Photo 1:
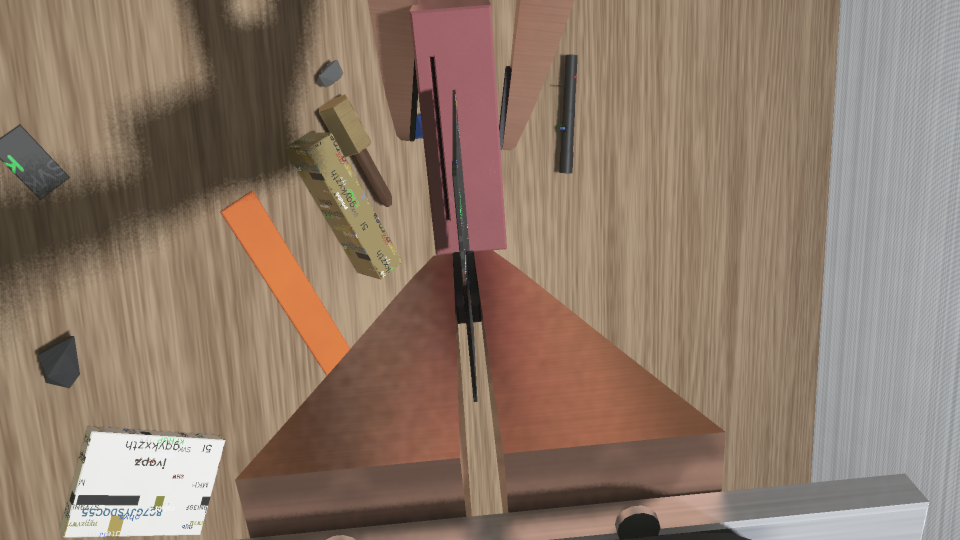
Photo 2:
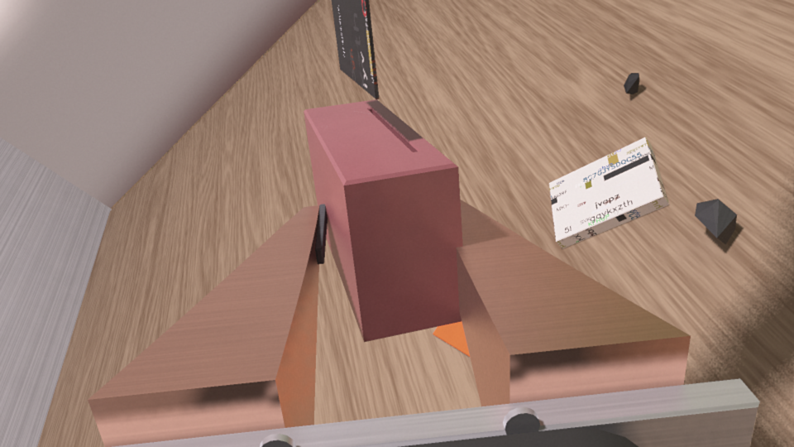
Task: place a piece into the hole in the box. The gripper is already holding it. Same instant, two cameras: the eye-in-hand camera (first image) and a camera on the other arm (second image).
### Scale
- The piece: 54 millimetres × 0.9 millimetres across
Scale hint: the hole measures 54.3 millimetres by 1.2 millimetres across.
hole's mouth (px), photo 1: (440, 142)
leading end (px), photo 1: (461, 175)
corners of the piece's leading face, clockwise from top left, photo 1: (452, 94), (455, 94), (469, 249), (467, 250)
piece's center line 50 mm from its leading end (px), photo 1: (463, 234)
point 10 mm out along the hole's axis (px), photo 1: (439, 150)
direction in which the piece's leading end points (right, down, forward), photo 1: [-0.03, -0.41, 0.91]
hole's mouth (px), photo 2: (389, 126)
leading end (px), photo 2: (357, 82)
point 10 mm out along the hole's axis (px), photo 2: (386, 89)
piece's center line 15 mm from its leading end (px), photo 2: (350, 25)
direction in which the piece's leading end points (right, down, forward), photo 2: [0.09, 0.92, 0.38]
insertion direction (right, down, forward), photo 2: [0.09, 0.92, 0.38]
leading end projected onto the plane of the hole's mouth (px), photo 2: (361, 123)
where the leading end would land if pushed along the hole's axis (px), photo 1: (461, 165)

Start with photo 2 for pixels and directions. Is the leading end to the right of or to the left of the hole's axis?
left

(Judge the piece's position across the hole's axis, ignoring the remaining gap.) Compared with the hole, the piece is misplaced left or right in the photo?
Left

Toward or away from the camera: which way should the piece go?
Toward the camera

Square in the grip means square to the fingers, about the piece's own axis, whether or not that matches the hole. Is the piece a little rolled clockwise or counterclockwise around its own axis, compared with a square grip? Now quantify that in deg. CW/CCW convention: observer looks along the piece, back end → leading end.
0.0 degrees

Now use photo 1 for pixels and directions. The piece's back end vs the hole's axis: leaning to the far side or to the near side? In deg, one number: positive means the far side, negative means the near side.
0.0
